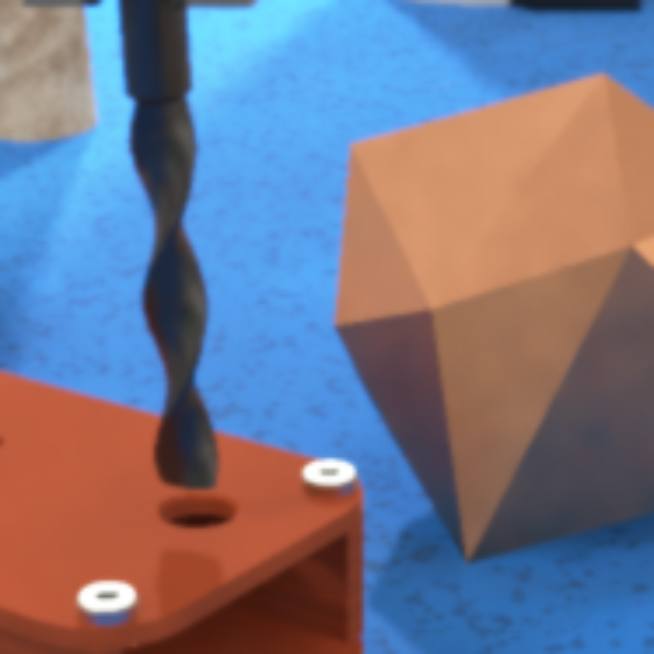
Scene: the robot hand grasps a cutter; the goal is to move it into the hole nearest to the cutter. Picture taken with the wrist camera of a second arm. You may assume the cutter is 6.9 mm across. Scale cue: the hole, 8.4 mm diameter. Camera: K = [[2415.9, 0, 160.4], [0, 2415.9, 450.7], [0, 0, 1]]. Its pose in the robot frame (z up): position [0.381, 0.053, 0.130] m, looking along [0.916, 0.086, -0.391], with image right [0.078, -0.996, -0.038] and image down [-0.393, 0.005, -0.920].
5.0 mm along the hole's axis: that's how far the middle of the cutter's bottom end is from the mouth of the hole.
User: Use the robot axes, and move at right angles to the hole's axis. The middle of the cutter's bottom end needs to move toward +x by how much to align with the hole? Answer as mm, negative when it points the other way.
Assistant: 3.8
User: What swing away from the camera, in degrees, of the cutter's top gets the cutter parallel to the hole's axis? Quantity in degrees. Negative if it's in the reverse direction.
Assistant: 0
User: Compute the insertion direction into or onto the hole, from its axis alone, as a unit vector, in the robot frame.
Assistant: [0.00, 0.00, -1.00]
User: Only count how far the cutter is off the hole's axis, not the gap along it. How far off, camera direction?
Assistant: 3.8 mm too close to the camera.
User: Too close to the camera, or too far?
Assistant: Too close.
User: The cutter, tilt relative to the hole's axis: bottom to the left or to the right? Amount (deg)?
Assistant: 2 degrees right
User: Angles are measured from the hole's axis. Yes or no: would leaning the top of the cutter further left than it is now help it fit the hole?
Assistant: no
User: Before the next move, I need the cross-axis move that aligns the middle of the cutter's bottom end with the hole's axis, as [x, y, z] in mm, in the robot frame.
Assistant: [3.8, -0.8, 0.0]
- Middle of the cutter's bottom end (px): x=187, y=482
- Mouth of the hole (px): x=198, y=510
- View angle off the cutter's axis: 66 degrees
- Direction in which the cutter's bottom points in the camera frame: [0.07, 0.92, 0.39]
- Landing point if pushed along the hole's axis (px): x=189, y=525
